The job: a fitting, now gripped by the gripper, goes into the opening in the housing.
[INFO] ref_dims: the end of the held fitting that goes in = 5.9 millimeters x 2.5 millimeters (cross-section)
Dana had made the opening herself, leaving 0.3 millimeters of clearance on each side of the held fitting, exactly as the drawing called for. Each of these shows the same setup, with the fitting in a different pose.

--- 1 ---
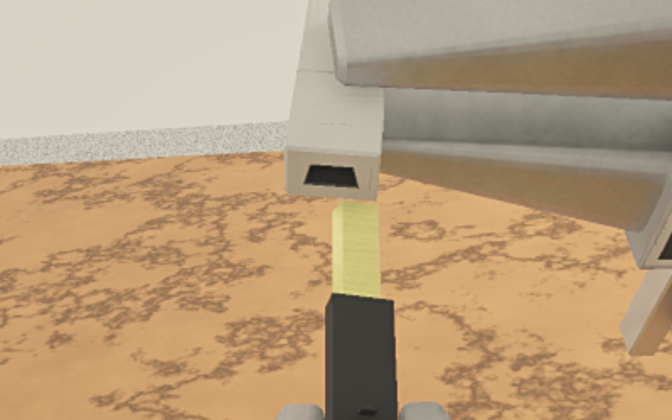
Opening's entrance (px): [331, 176]

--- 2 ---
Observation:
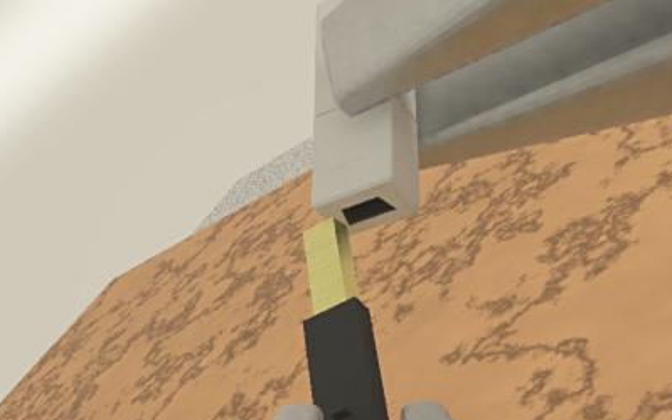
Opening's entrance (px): [366, 210]

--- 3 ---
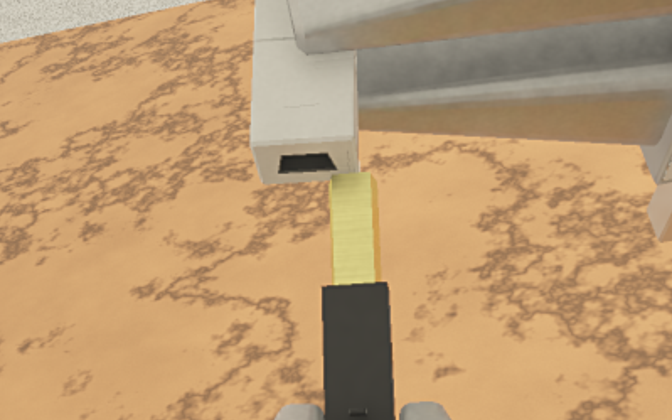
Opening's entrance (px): [306, 163]

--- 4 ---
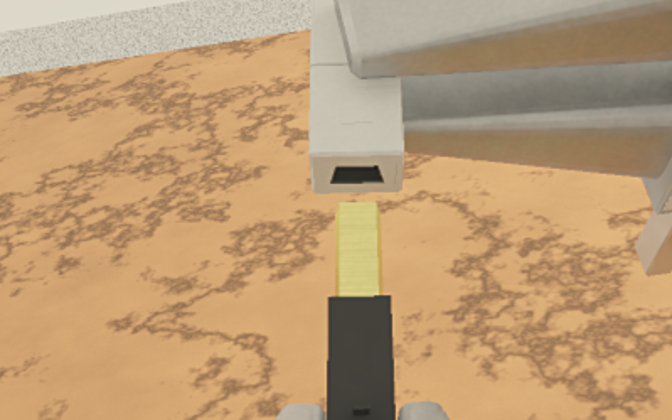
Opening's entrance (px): [356, 174]

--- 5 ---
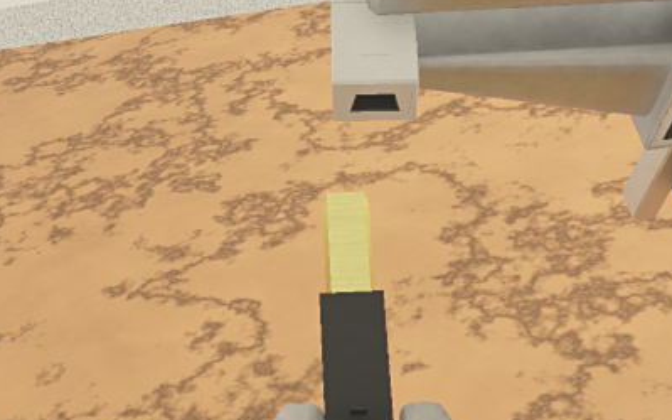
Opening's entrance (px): [375, 102]

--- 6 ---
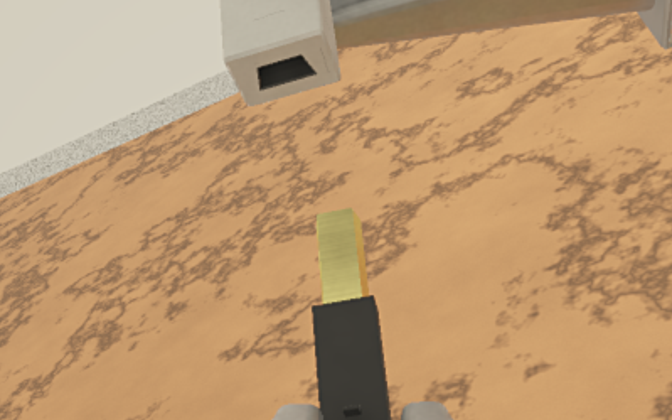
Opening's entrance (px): [283, 71]

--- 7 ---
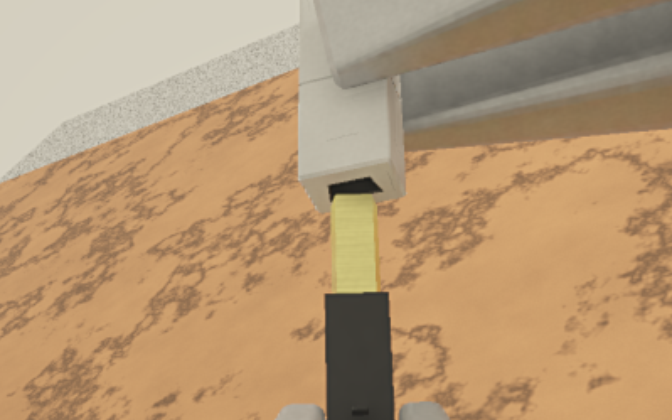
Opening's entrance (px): [352, 188]

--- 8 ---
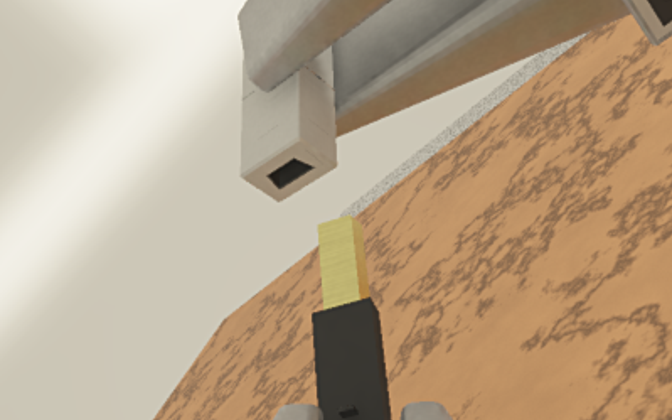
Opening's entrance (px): [288, 172]
